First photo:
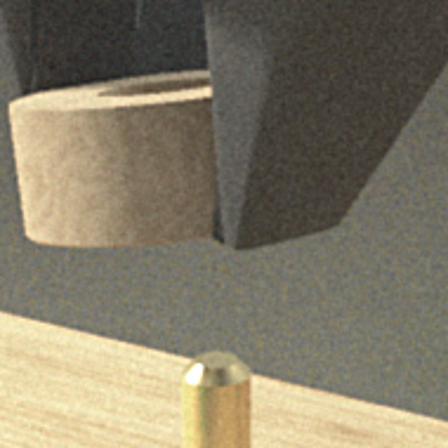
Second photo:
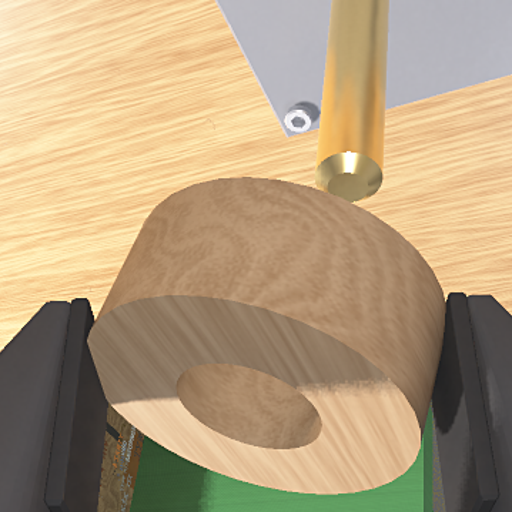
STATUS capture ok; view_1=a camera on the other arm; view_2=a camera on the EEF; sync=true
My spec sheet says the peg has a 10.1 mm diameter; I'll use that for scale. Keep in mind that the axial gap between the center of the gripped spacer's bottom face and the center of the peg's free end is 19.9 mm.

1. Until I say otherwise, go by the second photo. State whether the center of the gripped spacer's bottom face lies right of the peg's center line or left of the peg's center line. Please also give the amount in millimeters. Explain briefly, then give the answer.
Leading end at (287, 297), peg at (347, 187)
Gap along the axis ≈ 19.9 mm
Pushed straight on, it lands at (299, 191)
Its miss has a component of 48.2 px left
Scale that way ≈ 6.79 px/mm
Offset = 48.2 / 6.79 = 7.1 mm
Final answer: Left, 7.1 mm

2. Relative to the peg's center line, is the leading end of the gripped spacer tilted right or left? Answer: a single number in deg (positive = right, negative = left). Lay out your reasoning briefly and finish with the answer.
Leading end at (287, 297)
10 mm back along its center line: (267, 355)
If it were straight, that would be at (281, 358)
The difference has a component of 14.3 px left
At about 7.69 px/mm, that's 14.3 / 7.69 = 1.9 mm
Its back end leans asin(1.9 / 10) = 11° that way, so its leading end points right
Final answer: 11

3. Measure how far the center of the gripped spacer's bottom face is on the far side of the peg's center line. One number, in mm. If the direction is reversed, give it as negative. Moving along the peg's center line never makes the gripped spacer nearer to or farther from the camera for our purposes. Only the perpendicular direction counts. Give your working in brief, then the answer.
The second photo: leading end at (287, 297), peg at (347, 187)
The first photo: leading end at (178, 216), peg at (216, 359)
Let g be the gap along the axis, d the offset away from the second photo's camera, and s the offset to the right in the second photo
s ≈ -7.1 mm
In the second photo it looks 14.8 mm out along the axis: 0.7 g + 0.71 d + 0.03 s = 14.8
In the first photo it looks 20.3 mm out along the axis: 0.92 g - 0.22 d - 0.32 s = 20.3
Solving: g = 19.9 mm, d = 1.5 mm
Final answer: 1.5
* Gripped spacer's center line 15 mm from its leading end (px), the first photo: (166, 111)
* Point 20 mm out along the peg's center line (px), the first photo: (215, 227)
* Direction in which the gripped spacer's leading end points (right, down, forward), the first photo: [0.10, 0.97, 0.21]
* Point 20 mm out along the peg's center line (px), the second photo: (340, 295)
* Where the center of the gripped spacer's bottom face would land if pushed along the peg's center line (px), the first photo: (180, 346)

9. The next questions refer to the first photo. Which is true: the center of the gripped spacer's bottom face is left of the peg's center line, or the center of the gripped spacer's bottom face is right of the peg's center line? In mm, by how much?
Left, 5.1 mm

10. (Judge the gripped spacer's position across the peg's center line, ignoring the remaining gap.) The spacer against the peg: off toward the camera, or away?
away

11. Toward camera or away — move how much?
5.1 mm toward the camera.
